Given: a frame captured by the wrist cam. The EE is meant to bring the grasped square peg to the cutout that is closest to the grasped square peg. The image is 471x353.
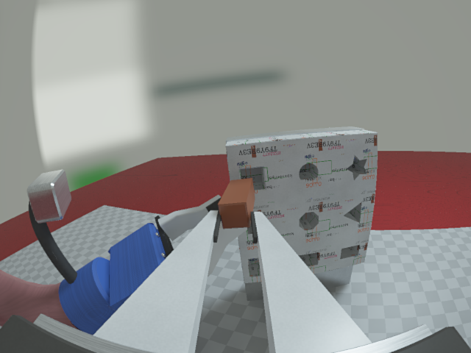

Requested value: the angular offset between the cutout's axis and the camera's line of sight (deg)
17.2

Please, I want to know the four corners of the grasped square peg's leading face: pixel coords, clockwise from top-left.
(232, 180), (251, 178), (253, 196), (235, 198)

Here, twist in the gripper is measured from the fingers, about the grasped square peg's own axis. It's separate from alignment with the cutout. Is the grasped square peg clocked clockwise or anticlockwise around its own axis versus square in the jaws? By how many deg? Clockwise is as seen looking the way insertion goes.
10.3 degrees anticlockwise

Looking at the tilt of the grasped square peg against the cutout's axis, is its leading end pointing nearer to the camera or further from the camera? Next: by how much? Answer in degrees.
0.5 degrees nearer

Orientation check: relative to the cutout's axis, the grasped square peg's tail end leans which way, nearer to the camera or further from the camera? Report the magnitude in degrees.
0.5 degrees further

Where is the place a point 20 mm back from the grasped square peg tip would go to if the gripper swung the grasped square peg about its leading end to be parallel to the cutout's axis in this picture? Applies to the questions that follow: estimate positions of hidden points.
(243, 197)

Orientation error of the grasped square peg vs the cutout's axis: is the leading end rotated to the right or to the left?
right

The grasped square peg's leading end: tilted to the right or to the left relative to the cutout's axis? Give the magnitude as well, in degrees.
7.9 degrees right

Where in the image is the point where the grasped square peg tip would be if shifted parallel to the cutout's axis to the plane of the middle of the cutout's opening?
(242, 184)

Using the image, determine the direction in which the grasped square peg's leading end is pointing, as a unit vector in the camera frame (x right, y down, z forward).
[0.15, -0.30, 0.94]

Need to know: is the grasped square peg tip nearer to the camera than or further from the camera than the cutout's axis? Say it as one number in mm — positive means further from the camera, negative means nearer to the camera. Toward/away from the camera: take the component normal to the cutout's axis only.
3.4

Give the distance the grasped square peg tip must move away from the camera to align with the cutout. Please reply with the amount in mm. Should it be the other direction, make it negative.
-3.4

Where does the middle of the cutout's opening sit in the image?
(252, 179)

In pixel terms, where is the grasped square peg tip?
(243, 188)

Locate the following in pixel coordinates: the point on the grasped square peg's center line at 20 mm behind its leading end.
(239, 198)

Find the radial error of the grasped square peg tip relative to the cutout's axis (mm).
9.4
